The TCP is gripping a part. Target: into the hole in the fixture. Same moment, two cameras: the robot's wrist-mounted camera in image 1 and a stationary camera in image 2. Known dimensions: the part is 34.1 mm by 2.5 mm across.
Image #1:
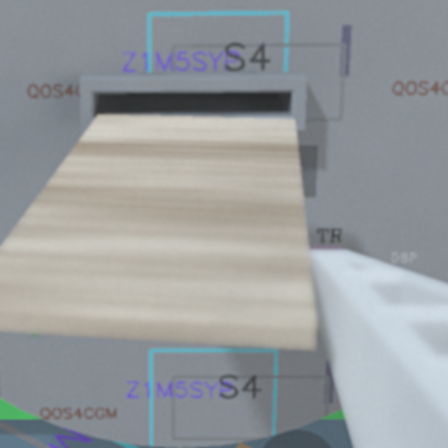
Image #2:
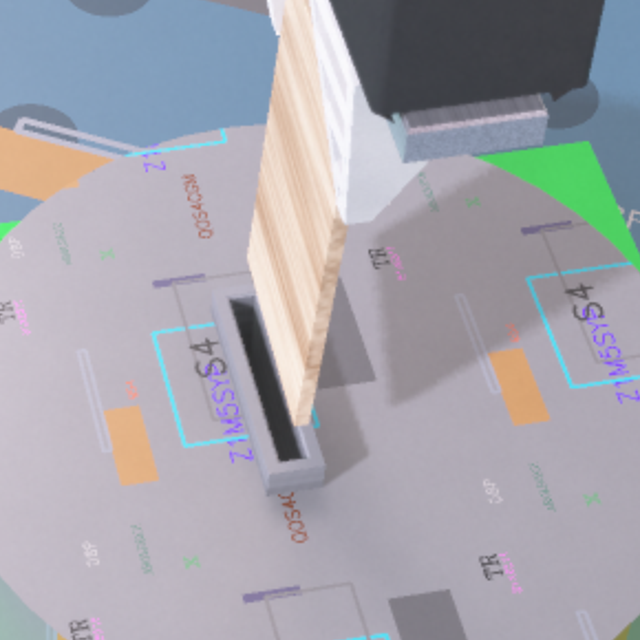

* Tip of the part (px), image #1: (195, 123)
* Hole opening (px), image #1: (192, 105)
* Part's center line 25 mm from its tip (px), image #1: (182, 164)
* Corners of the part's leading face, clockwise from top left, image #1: (98, 114), (294, 119), (294, 133), (98, 128)
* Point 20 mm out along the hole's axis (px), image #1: (199, 133)
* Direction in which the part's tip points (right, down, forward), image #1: [0.15, -0.25, 0.96]
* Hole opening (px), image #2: (267, 375)
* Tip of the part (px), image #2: (277, 340)
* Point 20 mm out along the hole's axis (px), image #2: (274, 299)
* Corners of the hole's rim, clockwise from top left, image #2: (229, 297), (255, 293), (307, 456), (279, 460)
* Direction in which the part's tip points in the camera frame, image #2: [-0.02, 0.56, 0.83]
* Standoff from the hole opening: 9 mm
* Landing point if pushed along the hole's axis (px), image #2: (273, 374)
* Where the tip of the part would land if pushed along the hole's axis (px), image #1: (192, 111)
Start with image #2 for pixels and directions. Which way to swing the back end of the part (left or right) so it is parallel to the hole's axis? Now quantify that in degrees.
2° left
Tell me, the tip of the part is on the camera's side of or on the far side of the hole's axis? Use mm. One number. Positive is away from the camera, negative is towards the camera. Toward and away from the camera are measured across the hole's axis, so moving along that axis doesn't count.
0
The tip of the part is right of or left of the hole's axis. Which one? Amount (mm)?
1 mm right
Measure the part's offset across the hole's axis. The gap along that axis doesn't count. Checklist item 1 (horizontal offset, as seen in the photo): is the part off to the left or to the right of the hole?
Right
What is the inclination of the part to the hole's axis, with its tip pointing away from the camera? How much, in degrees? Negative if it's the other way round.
7
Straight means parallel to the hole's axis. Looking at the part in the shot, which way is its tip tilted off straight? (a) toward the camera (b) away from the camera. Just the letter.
b
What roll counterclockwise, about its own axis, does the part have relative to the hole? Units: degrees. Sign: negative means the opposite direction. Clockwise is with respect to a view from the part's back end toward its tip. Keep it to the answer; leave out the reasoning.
0
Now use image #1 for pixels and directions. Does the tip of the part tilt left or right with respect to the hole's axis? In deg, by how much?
7° right
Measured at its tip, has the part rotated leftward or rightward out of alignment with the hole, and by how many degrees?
Rightward, 7°
